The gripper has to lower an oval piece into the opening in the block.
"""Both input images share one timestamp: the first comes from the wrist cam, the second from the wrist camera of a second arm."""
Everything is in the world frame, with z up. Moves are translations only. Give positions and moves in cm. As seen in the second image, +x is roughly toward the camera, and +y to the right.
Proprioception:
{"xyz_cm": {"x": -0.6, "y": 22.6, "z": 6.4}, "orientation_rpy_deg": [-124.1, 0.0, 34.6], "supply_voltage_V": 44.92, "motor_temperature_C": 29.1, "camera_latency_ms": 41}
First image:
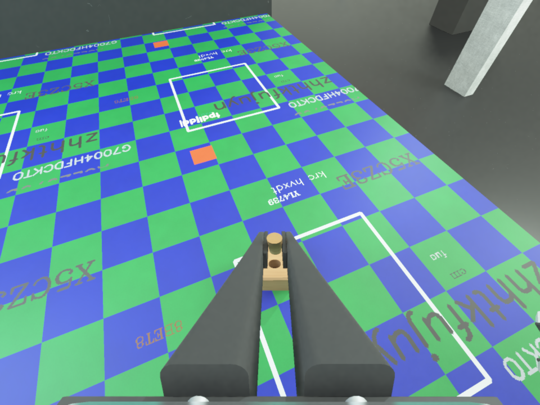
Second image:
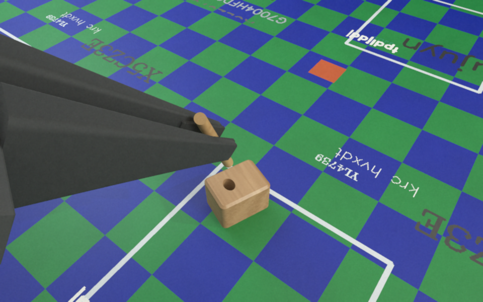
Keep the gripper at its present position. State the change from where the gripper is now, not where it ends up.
{"x": 0.0, "y": 0.0, "z": 0.0}
